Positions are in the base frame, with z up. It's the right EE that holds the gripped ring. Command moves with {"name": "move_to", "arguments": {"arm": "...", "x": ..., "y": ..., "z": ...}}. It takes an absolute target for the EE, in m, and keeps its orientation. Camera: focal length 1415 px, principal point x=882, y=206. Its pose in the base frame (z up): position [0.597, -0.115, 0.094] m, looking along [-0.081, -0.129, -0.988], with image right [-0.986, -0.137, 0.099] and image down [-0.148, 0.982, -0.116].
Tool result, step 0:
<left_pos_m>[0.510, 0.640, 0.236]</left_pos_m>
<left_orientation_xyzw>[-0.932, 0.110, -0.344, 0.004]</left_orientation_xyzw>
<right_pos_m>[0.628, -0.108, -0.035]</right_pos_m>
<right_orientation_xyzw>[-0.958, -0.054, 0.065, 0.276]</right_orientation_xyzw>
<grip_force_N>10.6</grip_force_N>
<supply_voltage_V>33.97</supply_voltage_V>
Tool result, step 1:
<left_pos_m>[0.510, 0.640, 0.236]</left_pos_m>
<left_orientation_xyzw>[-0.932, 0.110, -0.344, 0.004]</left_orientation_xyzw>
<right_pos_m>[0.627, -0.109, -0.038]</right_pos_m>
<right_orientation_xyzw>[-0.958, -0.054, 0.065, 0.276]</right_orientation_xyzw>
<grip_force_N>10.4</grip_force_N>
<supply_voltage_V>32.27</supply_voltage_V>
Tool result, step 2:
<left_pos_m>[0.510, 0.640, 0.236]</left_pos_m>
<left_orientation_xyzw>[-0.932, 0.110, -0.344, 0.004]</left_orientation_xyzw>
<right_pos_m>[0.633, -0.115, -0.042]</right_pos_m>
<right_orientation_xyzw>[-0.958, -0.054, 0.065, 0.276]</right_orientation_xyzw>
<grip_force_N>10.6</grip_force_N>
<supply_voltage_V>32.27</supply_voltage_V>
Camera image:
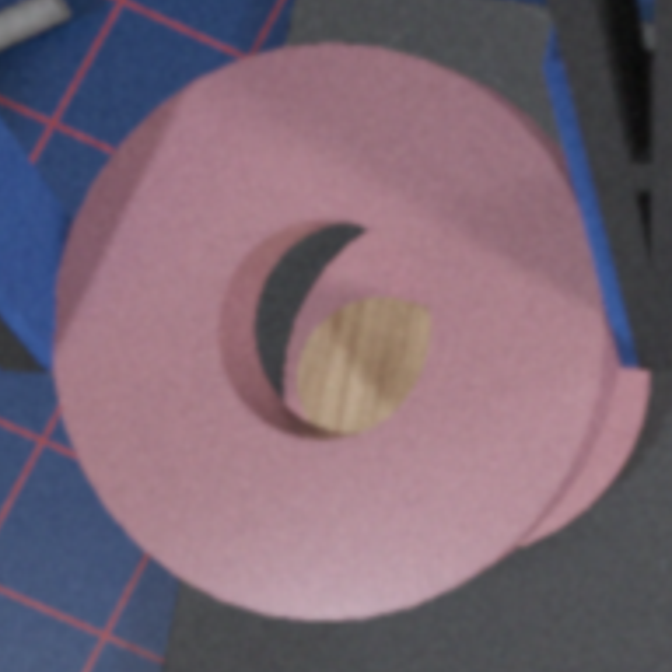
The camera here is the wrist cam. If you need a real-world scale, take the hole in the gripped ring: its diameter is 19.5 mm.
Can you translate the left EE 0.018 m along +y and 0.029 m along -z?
{"name": "move_to", "arguments": {"arm": "left", "x": 0.510, "y": 0.658, "z": 0.207}}

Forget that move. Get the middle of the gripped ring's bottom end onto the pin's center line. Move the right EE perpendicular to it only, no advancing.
{"name": "move_to", "arguments": {"arm": "right", "x": 0.636, "y": -0.110, "z": -0.042}}
